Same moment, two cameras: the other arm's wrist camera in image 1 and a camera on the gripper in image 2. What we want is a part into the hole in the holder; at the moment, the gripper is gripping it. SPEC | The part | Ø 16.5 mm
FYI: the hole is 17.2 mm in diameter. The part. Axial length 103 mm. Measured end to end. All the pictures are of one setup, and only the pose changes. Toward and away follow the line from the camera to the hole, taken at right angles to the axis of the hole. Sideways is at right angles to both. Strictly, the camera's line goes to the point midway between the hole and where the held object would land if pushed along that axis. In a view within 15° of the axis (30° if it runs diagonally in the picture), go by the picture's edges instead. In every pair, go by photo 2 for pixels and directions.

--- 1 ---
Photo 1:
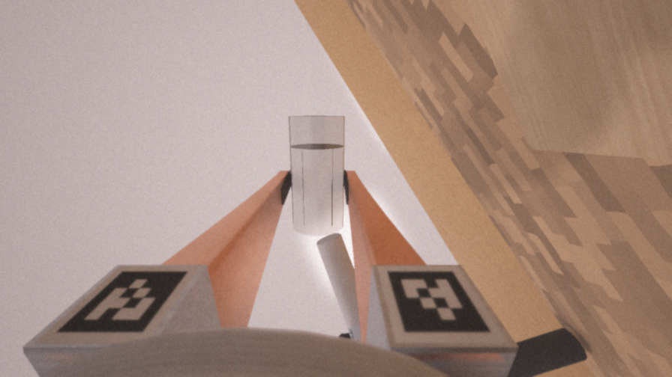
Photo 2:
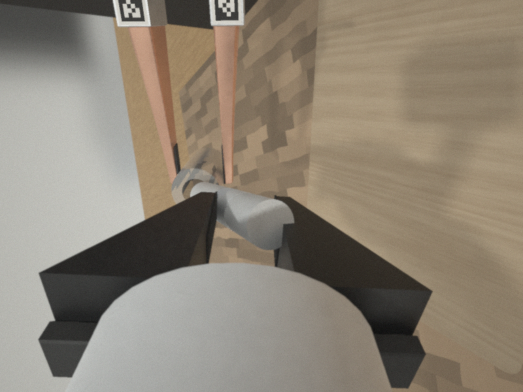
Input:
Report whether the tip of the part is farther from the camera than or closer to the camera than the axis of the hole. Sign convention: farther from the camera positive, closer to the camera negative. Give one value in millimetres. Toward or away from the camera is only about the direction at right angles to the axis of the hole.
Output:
-3.0
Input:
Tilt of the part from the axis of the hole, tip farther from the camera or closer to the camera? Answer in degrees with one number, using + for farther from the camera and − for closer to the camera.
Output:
21
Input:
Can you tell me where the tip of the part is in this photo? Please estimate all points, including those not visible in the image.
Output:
x=203, y=195

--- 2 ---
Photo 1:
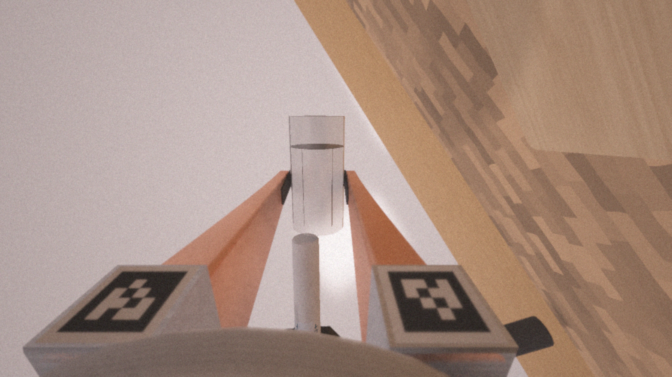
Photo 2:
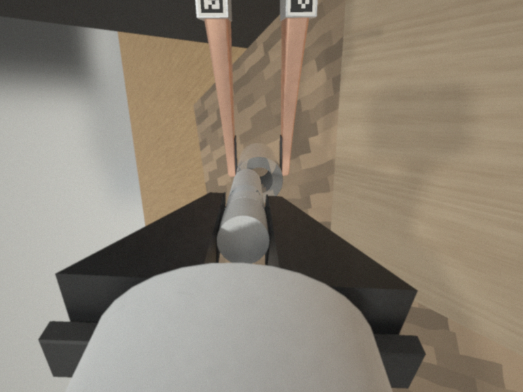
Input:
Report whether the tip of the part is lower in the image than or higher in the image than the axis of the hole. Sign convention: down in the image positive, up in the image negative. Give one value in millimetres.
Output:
-1.1
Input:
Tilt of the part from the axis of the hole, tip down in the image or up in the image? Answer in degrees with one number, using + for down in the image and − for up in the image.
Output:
4
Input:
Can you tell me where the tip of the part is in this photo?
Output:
x=247, y=182

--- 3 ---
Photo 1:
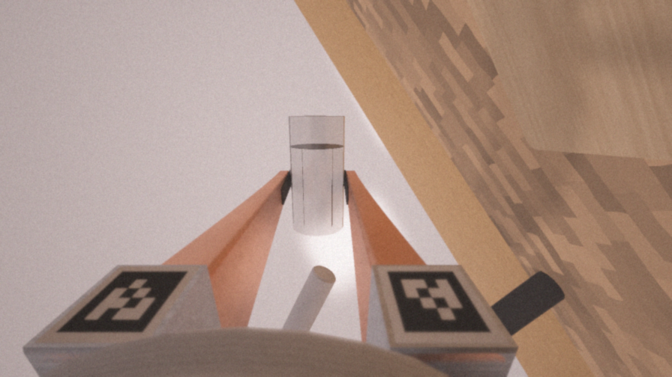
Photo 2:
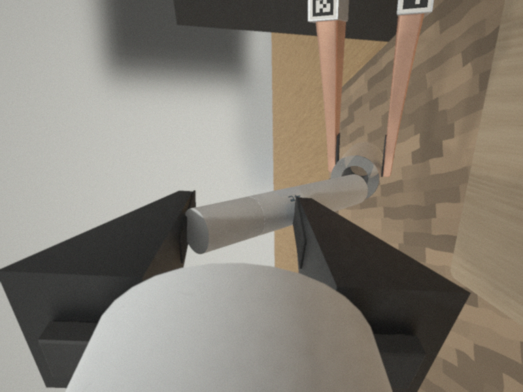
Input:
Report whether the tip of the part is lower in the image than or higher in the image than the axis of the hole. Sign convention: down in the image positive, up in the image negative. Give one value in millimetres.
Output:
-2.0
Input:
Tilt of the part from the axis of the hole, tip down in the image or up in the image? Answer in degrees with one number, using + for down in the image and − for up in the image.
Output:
3
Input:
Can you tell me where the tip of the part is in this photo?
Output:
x=355, y=189

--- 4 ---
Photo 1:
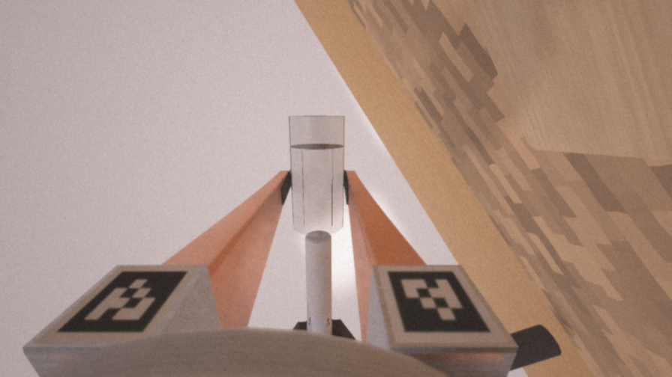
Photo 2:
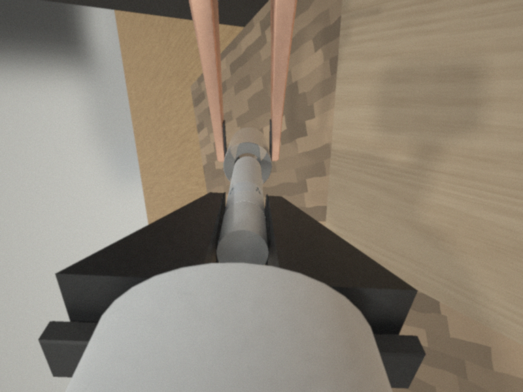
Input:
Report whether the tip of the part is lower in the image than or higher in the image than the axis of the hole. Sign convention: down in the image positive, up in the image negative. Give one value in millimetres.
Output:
0.0
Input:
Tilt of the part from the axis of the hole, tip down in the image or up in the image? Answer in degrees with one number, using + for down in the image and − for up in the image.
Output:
0
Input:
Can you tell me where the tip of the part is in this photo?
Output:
x=247, y=169
